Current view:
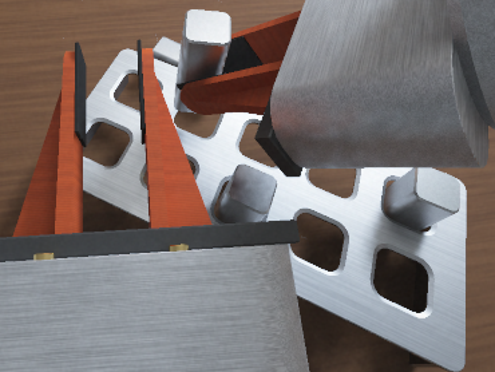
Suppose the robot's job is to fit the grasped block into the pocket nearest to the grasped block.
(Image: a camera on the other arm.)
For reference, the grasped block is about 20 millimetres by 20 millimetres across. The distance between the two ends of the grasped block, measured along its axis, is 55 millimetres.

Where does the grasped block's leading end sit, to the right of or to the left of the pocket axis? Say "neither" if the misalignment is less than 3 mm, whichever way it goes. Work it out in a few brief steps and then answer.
Tip at (192,97), pocket at (197,115)
Gap along the axis ≈ 16.6 mm
Pushed straight in, it lands at (189,114)
Its miss has a component of 8.7 px to the left
Scale that way ≈ 1.76 px/mm
Offset = 8.7 / 1.76 = 4.9 mm
=> left
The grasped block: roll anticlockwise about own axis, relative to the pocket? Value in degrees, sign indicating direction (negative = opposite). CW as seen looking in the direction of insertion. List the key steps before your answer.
Across its tip, its midline runs from (175,95) to (209,99)
Matched to the pocket, that would run from (177,91) to (208,104)
So it's rolled about 20° anticlockwise
=> 20
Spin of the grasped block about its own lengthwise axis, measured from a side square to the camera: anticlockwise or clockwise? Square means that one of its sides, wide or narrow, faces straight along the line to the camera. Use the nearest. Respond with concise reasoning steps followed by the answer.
Across its tip, its midline runs from (175,95) to (209,99)
Square to the camera, that would run from (176,94) to (209,101)
So it's rolled about 7° anticlockwise
=> anticlockwise
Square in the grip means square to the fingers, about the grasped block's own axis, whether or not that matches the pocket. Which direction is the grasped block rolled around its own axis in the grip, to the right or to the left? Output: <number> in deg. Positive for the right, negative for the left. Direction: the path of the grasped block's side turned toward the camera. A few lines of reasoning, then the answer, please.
Across its tip, its midline runs from (175,95) to (209,99)
Square in the fingers, that would run from (177,91) to (208,104)
So it's rolled about 20° to the right
=> 20
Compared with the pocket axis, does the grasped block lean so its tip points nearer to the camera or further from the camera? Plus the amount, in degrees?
1° further
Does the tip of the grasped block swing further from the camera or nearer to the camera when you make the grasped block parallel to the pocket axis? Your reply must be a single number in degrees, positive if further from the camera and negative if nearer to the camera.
-1
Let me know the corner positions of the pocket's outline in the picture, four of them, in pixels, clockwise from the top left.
(186,93), (223,108), (209,140), (170,123)
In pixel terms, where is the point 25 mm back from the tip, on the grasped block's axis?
(198,68)
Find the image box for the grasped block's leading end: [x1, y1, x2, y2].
[174, 82, 210, 113]
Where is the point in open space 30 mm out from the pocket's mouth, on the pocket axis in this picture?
(205,84)
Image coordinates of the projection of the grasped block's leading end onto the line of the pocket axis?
(201,99)
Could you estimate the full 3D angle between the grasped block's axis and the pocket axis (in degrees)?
1
